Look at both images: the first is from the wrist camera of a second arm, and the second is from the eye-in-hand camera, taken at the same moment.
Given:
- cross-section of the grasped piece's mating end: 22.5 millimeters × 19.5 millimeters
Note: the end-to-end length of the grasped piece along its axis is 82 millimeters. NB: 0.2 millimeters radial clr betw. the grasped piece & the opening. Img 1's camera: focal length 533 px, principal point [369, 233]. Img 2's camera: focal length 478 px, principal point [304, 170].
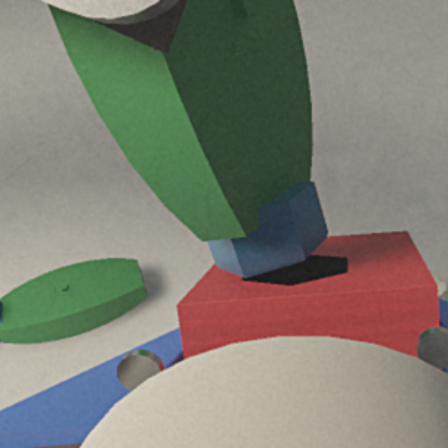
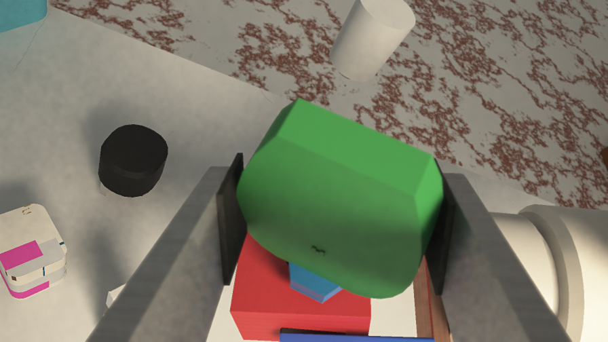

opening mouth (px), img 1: [297, 268]
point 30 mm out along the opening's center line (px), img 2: [316, 215]

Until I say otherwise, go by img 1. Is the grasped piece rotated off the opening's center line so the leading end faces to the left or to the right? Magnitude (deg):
11° right

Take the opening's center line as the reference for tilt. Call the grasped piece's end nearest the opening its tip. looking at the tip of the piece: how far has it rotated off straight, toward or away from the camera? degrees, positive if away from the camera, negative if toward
+5°

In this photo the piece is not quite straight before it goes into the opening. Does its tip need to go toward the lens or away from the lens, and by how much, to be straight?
Toward the lens, 5°

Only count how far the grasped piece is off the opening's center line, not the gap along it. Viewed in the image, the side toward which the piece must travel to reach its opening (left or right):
Right

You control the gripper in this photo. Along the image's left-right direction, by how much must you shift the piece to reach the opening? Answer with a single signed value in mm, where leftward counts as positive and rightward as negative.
-4 mm
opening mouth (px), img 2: [319, 262]
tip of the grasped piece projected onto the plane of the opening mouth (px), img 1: [276, 269]

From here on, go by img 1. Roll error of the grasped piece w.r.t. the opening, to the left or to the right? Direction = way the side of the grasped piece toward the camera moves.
left

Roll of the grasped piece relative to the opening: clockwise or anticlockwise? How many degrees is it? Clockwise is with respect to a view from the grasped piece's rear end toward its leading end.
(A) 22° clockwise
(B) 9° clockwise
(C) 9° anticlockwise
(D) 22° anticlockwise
A
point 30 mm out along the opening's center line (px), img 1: [282, 112]
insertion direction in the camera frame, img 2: [0.05, 0.60, 0.80]
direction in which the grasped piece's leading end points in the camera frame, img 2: [-0.05, 0.45, 0.89]
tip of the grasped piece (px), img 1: [274, 253]
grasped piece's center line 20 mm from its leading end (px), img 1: [242, 154]
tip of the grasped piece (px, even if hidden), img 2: [318, 269]
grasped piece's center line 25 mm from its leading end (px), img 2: [325, 245]
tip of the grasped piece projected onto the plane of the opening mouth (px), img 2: [318, 273]

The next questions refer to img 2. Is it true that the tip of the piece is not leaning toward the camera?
Yes

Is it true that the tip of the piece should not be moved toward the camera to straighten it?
No
